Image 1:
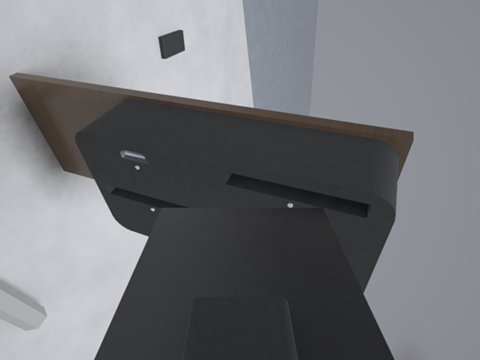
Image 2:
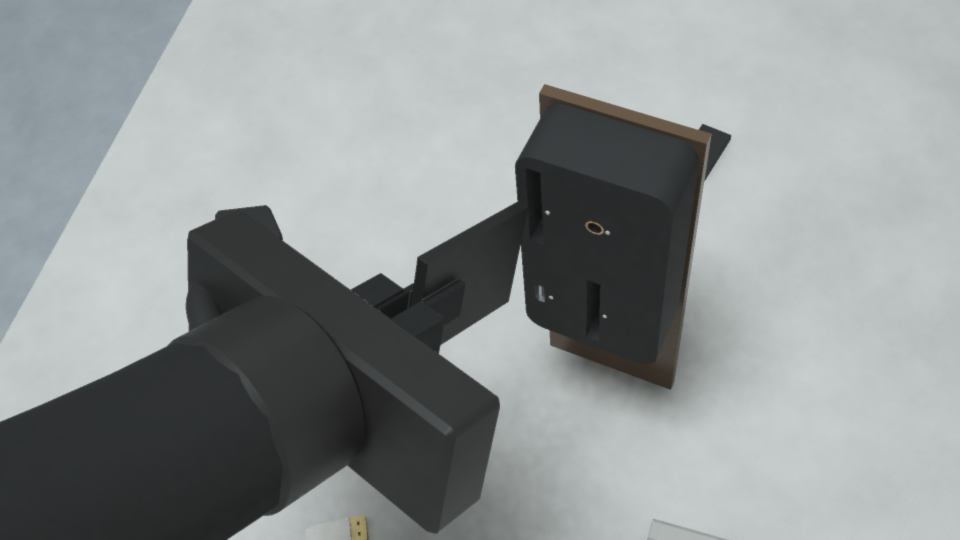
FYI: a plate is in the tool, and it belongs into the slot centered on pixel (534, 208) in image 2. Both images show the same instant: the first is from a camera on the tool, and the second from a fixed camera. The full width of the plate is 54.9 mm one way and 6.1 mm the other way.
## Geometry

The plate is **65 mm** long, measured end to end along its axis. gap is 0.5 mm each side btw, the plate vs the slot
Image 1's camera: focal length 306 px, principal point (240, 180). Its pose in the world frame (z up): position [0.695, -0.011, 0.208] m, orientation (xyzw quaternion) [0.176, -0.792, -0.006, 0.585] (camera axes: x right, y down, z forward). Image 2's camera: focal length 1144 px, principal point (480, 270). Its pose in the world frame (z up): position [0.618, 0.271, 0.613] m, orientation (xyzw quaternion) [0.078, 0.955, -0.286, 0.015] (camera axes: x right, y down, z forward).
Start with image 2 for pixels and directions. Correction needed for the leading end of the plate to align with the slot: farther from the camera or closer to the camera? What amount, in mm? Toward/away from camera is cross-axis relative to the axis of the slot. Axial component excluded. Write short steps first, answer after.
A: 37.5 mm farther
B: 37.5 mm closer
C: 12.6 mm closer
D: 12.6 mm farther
Image 2: leading end at (513, 252), slot at (534, 208)
Image 1: leading end at (242, 215), slot at (291, 193)
Let g be the gap along the axis, d the offset away from image 2's camera, and s the offset to the right in image 2
s ≈ 1.0 mm
In image 2 it looks 22.5 mm out along the axis: 0.85 g + 0.53 d = 22.5
In image 1 it looks -12.7 mm across the axis (right is positive): -1.0 d - 0.1 s = -12.7
Solving: g = 18.6 mm, d = 12.6 mm
So: C
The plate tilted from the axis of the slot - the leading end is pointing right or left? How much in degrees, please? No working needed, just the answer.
22° right
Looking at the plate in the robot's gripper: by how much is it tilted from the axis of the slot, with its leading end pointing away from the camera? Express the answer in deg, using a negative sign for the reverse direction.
17
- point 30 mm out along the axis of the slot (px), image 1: (265, 257)
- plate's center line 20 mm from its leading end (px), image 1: (242, 252)
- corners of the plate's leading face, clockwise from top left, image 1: (161, 207), (322, 207), (320, 222), (163, 222)
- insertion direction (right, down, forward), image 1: [0.38, -0.64, 0.67]
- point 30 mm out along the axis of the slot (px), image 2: (507, 258)
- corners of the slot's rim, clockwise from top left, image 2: (525, 167), (540, 172), (543, 245), (530, 240)
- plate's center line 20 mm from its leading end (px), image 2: (485, 269)
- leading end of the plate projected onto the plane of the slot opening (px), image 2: (530, 221)
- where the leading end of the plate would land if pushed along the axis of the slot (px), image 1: (260, 180)
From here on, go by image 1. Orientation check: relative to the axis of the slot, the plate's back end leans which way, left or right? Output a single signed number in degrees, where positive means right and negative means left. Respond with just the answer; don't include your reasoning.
16
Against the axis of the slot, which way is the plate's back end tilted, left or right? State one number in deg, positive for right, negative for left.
16
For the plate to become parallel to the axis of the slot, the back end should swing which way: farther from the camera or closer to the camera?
farther
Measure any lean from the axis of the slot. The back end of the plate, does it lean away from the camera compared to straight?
No
